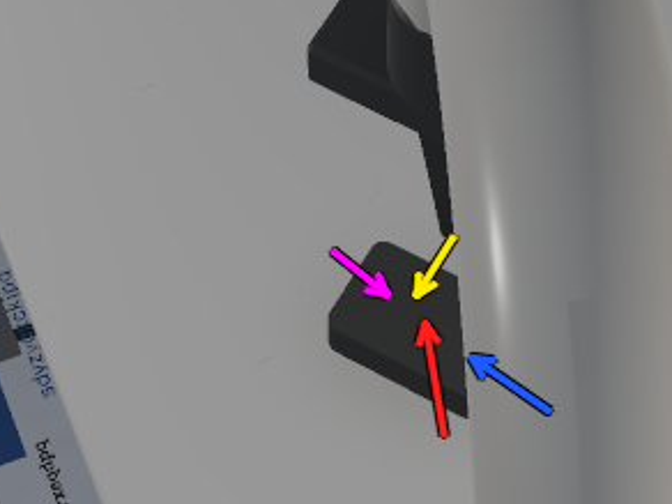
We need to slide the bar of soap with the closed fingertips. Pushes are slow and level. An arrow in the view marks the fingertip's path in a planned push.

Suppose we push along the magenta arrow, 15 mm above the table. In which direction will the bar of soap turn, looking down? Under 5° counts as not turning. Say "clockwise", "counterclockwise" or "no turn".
no turn
